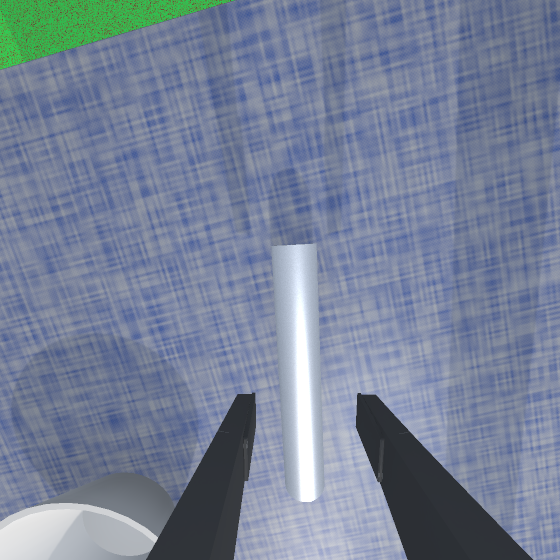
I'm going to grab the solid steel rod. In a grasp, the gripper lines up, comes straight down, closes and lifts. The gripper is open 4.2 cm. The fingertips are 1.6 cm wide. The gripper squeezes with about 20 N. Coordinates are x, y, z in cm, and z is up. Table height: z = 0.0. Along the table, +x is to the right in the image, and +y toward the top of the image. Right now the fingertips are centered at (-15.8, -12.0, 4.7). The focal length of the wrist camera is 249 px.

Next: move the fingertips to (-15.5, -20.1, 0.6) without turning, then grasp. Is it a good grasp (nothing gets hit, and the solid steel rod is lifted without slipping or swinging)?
No.

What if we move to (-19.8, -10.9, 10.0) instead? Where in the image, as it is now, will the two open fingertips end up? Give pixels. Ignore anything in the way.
(33, 526) and (238, 528)

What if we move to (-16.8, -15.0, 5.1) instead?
(230, 481) and (330, 482)

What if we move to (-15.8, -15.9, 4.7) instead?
(257, 489) and (352, 490)
